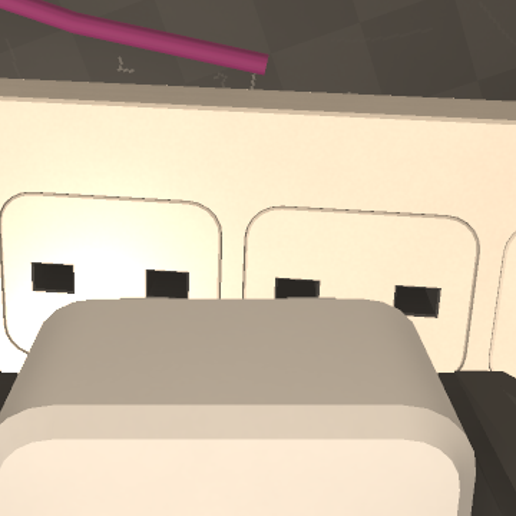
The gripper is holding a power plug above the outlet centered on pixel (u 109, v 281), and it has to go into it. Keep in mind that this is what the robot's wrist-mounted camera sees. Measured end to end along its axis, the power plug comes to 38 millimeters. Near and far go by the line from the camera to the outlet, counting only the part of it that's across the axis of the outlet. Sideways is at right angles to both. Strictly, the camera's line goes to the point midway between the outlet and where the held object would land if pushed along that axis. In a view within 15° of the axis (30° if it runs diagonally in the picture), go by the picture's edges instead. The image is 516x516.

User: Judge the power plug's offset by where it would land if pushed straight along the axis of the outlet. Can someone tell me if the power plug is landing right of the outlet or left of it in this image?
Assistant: It's landing right of it.

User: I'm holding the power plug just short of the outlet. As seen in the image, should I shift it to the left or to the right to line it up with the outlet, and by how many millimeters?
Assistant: To the left, 18.7 mm

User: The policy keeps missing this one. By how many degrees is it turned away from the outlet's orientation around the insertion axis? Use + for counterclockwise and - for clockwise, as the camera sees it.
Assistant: 2°

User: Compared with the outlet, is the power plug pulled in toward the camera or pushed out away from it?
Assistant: Pulled in

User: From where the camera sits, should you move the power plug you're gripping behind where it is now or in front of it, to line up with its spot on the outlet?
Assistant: Behind

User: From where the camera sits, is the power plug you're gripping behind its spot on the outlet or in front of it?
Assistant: In front

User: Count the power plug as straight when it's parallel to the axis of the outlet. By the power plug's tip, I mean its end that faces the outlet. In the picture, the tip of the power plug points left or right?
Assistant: left

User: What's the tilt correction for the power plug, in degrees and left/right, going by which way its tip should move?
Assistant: 5° right

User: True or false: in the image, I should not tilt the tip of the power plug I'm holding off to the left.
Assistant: True
